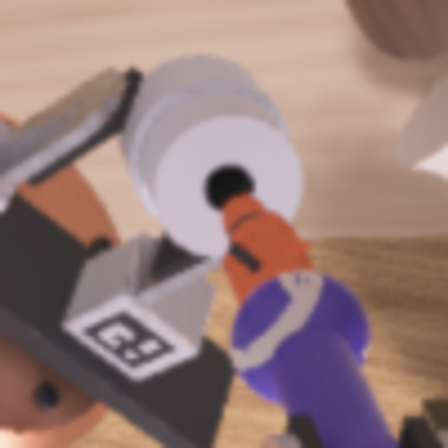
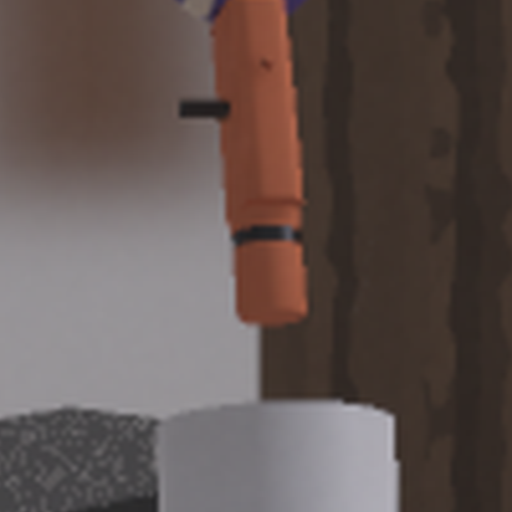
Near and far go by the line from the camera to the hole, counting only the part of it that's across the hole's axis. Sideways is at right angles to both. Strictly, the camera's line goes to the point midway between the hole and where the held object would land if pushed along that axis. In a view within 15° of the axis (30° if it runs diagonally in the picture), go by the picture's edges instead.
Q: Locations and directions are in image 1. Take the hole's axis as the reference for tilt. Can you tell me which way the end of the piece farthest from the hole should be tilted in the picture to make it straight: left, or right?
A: Right

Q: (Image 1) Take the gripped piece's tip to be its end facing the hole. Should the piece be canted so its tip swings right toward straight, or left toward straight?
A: Left

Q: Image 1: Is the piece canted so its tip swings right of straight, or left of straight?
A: Right
